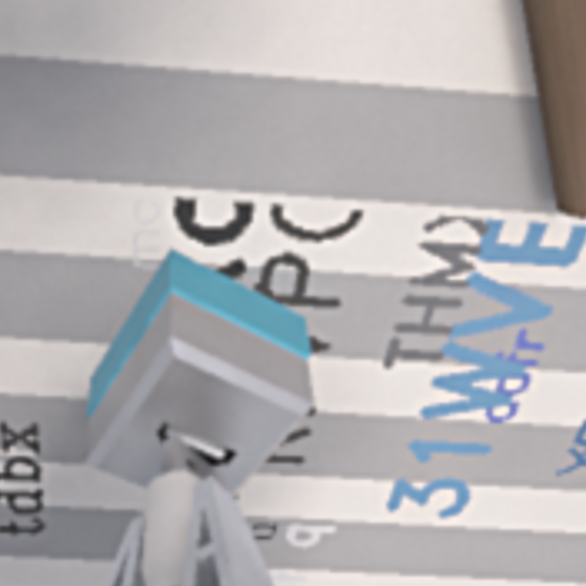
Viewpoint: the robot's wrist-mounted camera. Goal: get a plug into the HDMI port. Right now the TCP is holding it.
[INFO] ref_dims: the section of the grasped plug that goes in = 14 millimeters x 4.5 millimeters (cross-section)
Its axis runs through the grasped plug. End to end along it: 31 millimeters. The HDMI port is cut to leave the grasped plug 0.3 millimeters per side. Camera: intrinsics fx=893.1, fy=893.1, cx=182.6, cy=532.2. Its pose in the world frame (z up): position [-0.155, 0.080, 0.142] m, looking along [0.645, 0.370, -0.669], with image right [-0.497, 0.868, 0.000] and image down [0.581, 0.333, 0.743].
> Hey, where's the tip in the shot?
(191, 461)

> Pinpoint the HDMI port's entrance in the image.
(194, 446)

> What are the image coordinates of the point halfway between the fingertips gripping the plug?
(183, 511)

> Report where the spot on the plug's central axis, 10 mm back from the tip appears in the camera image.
(190, 505)

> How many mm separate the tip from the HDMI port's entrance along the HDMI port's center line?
1.5 mm

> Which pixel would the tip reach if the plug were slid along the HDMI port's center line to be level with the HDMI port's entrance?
(191, 456)

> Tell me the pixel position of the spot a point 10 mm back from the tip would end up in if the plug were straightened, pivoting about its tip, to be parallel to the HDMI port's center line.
(191, 503)

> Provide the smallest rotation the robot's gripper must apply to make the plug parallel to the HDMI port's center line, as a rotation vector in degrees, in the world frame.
[0, -3, 0]

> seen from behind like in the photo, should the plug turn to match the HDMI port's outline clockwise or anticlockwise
anticlockwise

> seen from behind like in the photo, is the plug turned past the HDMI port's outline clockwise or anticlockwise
clockwise

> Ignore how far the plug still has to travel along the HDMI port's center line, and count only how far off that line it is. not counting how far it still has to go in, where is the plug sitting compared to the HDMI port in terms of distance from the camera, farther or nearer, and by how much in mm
farther, 2.2 mm

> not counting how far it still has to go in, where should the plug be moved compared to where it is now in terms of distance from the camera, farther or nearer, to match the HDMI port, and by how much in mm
nearer, 2.2 mm

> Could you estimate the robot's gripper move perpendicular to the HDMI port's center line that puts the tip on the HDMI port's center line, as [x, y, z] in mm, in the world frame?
[-2.2, -0.6, 0.0]
